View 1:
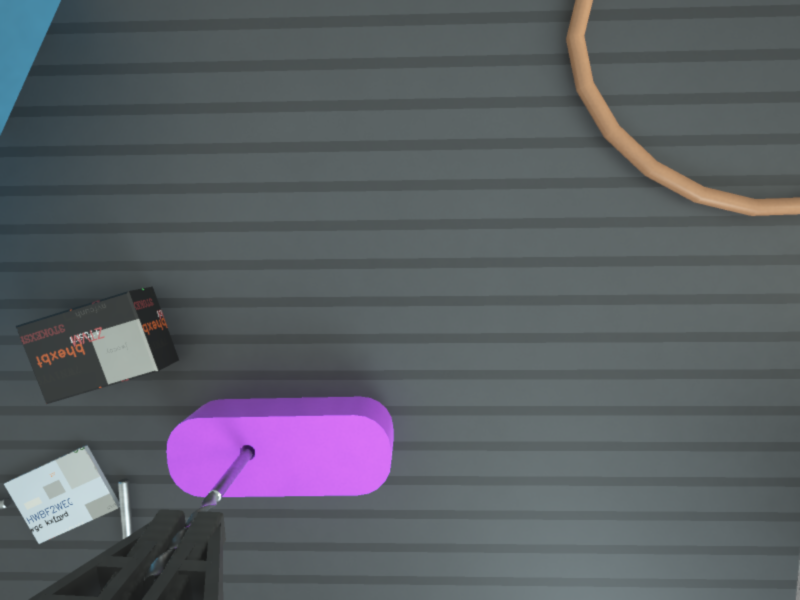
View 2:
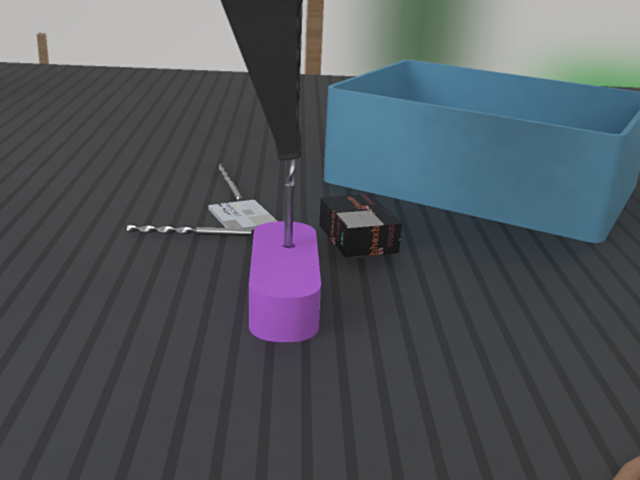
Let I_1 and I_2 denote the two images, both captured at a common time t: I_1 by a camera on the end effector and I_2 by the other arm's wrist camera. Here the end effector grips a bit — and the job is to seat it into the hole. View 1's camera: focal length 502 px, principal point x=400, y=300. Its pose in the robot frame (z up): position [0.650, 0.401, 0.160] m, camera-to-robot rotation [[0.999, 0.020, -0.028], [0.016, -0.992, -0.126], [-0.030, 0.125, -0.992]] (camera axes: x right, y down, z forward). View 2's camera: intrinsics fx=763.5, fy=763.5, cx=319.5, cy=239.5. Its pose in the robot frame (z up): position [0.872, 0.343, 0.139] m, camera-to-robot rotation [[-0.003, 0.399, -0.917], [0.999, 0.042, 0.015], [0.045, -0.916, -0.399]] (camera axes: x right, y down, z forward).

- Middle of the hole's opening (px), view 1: x=247, y=452
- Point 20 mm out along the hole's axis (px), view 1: x=221, y=485
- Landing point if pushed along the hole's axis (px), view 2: x=288, y=245
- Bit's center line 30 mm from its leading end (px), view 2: x=290, y=171

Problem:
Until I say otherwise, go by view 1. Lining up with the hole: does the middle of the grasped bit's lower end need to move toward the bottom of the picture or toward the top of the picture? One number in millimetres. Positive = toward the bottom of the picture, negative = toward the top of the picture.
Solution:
0
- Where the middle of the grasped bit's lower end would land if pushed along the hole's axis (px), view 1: x=247, y=453
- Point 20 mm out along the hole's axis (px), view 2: x=290, y=197
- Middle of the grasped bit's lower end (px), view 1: x=247, y=453
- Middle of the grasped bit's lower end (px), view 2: x=288, y=245
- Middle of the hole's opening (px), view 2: x=288, y=245
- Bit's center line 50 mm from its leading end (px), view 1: x=165, y=560
